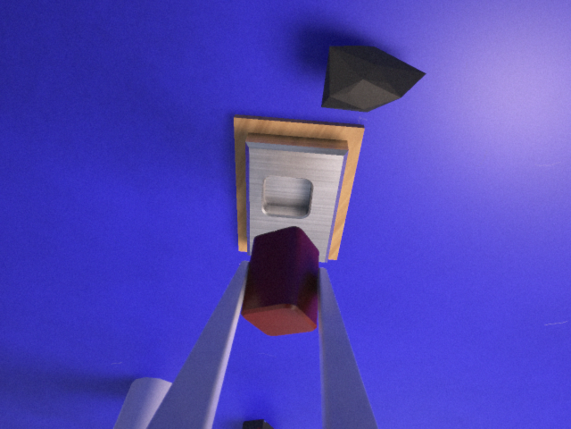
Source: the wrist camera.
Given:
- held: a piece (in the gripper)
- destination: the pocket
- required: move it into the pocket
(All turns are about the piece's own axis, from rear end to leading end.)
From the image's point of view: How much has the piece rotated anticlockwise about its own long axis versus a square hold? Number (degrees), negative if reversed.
31
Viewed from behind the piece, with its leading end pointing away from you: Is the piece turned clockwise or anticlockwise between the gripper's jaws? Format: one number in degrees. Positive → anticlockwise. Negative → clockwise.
31
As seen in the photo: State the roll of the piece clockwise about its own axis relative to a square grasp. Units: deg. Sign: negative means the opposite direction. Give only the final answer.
-31
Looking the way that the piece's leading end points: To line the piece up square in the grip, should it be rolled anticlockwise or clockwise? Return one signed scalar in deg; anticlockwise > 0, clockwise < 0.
-31
